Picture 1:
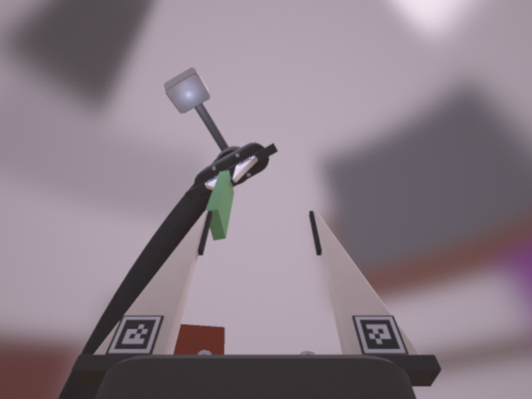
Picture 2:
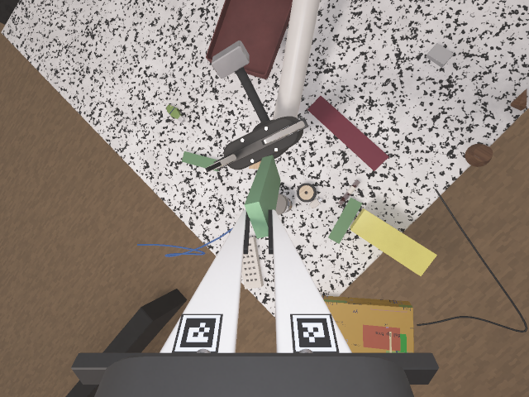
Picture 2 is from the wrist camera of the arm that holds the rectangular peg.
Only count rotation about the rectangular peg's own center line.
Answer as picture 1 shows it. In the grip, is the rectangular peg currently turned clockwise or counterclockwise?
Clockwise

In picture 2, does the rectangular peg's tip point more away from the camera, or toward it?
Away

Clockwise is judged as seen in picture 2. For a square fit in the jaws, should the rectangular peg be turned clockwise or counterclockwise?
Clockwise

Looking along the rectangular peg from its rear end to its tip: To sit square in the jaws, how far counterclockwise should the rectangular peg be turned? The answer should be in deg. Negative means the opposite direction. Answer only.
-17.9
